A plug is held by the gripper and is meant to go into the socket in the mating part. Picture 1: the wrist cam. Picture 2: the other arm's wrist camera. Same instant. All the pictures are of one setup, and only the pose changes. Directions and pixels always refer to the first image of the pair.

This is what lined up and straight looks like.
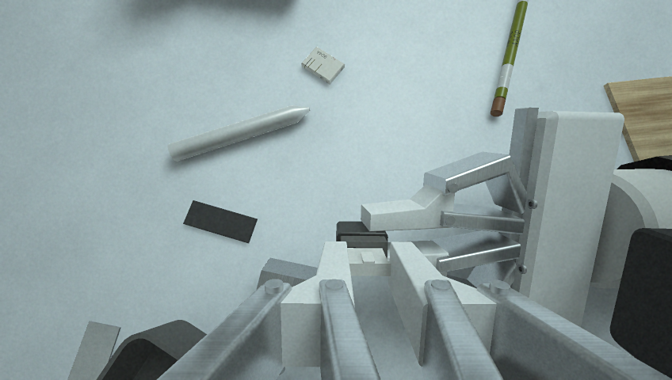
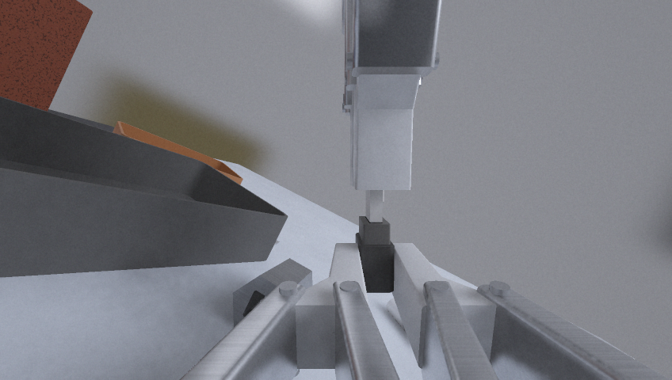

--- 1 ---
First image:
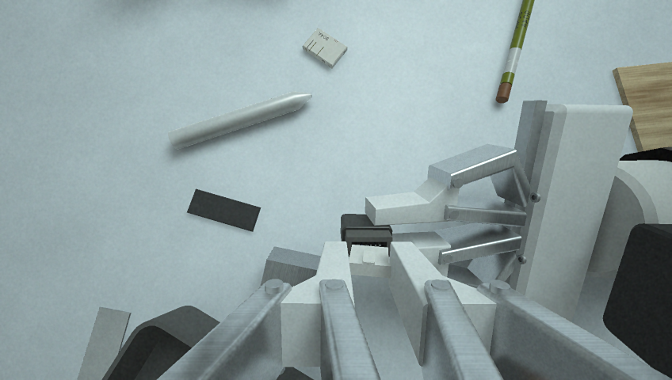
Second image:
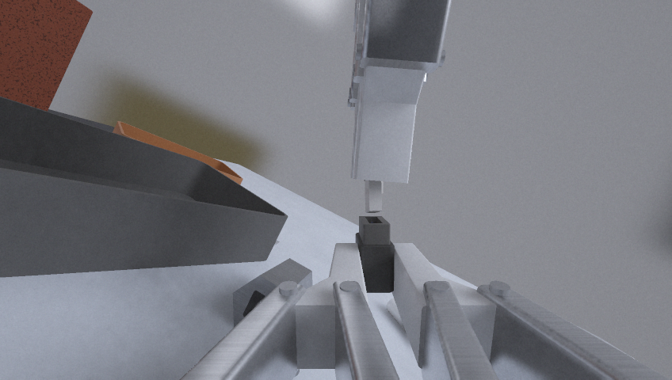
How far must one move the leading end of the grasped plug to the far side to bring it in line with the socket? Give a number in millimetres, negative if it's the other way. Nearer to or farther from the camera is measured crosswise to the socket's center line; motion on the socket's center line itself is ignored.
0.0

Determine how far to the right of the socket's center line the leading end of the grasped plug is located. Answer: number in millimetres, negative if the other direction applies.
-0.2

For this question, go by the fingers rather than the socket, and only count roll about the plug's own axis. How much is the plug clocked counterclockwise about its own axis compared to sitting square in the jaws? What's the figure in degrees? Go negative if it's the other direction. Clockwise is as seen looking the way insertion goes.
0
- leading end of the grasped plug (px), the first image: x=369, y=250
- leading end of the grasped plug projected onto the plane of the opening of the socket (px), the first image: x=368, y=247
